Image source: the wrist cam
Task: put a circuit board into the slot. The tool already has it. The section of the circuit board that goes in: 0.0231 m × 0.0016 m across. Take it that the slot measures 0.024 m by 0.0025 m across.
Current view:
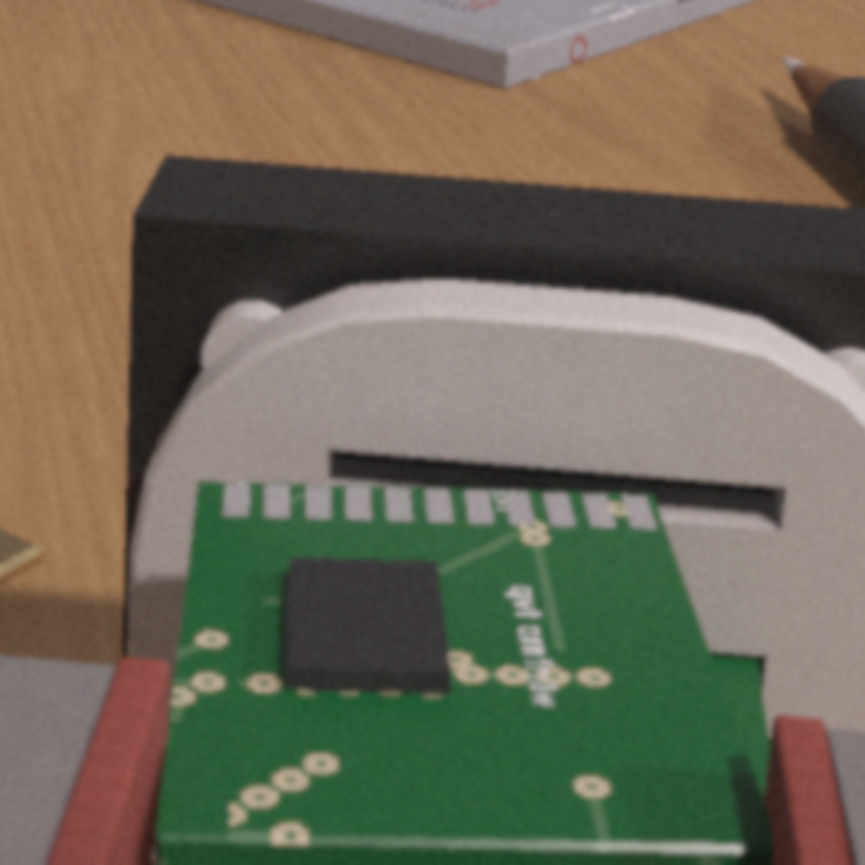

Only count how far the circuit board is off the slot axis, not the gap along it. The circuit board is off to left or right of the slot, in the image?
Left
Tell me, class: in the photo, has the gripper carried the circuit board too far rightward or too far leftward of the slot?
It has carried it too far leftward.
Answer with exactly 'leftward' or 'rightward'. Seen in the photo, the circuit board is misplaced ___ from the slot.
leftward
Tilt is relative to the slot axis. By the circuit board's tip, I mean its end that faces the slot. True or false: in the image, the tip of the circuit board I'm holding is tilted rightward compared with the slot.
False
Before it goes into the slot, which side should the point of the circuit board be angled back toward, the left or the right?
It should be angled back toward the right.
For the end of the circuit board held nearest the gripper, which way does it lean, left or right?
right
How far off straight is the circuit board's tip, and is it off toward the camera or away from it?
3°, away from the camera
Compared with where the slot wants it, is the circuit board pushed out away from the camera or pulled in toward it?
Pulled in
